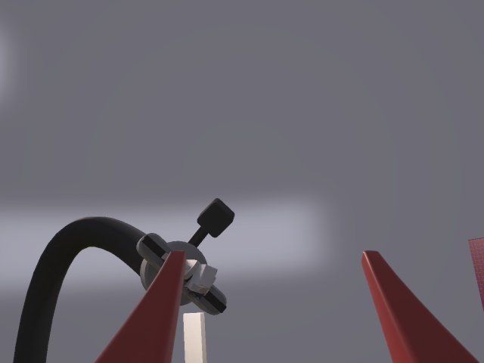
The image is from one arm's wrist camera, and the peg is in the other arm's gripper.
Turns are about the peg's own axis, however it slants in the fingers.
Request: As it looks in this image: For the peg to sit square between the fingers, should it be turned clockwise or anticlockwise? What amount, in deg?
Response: Clockwise, 19 degrees
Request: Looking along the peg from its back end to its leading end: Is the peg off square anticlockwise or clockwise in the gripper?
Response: Clockwise
